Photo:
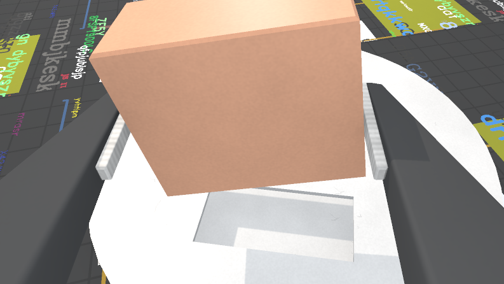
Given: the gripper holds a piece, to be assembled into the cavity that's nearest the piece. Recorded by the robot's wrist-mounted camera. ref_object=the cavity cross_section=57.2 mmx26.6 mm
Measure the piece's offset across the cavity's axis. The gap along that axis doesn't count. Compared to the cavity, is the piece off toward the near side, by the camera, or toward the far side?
Toward the near side, 3.7 mm.

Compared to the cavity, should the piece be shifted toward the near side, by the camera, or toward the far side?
Toward the far side, 3.7 mm.

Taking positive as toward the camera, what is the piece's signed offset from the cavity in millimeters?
+3.7 mm

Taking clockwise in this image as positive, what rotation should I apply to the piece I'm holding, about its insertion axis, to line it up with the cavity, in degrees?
+8°

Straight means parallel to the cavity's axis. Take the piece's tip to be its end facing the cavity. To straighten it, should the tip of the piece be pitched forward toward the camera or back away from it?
The tip should be pitched back away from the camera.

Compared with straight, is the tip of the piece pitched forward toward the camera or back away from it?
The tip is pitched forward toward the camera.

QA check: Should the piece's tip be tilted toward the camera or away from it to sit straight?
The tip should be tilted 2° away from the camera.

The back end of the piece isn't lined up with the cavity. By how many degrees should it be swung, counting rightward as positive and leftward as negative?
+9°

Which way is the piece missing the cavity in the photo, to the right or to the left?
It's missing it to the left.
